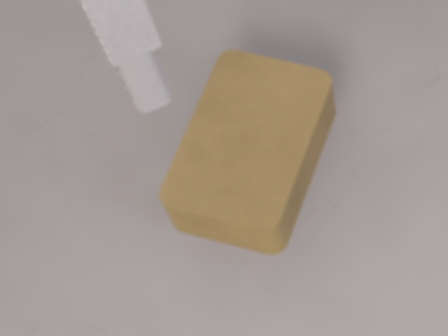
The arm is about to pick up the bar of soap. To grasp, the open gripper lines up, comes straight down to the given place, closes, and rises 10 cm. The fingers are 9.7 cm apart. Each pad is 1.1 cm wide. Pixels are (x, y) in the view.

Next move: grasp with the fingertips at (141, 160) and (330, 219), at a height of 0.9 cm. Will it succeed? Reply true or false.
true
